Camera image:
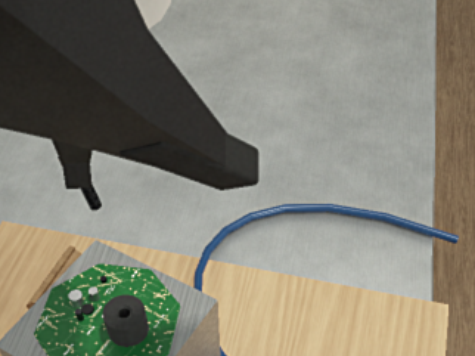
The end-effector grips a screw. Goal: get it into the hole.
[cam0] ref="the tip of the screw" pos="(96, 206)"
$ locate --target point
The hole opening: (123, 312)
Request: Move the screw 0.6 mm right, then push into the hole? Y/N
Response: No. That move goes the wrong way. Swing the screw's upper end 8.5° right and 7.7° closer to the camera, pivoting on its tip. Move the screw 0.6 mm left. Then guide it straight in.

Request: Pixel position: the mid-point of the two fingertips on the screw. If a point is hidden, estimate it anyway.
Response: (76, 164)

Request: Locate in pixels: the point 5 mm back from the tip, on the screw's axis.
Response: (91, 196)

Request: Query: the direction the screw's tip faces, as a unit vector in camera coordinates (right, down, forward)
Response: [0.20, 0.60, 0.77]

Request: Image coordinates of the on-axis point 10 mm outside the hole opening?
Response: (120, 299)

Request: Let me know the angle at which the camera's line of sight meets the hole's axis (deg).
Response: 35.9

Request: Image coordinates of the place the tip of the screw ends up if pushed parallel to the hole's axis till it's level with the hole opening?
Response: (125, 312)
